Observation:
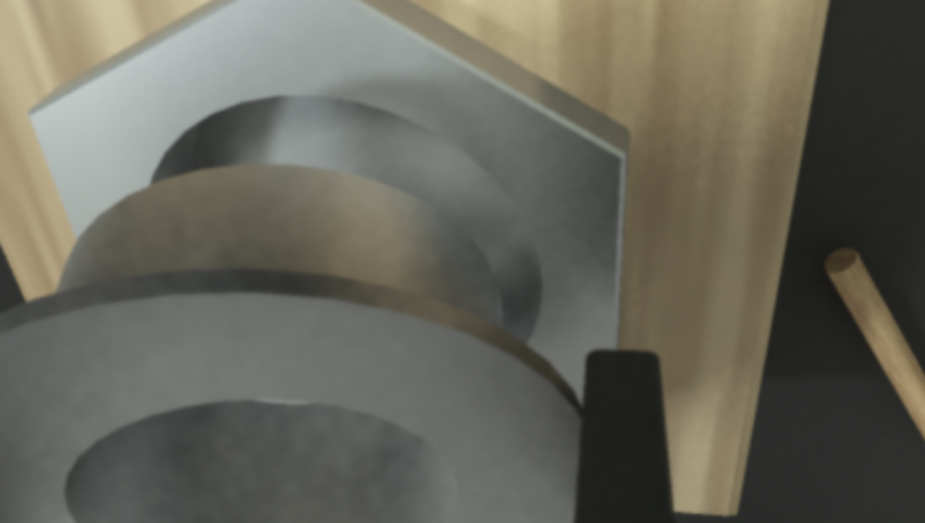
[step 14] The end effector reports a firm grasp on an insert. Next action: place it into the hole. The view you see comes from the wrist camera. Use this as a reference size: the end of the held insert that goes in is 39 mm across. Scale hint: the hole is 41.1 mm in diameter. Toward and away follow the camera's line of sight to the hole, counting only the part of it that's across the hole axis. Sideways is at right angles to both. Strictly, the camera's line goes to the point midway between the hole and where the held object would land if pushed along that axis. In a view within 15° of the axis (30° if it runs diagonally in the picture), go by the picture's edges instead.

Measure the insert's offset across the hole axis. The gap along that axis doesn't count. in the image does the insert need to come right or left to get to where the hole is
right

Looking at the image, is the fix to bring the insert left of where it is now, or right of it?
The fix is to bring it right.

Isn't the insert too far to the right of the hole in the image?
No

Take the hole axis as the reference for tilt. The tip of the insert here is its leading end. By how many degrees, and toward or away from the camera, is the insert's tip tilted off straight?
3 degrees, toward the camera.

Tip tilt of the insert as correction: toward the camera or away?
As correction, the tip should be tilted 3° away from the camera.

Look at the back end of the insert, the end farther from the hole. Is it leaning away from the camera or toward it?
Away

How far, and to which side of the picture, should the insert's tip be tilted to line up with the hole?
16° to the right
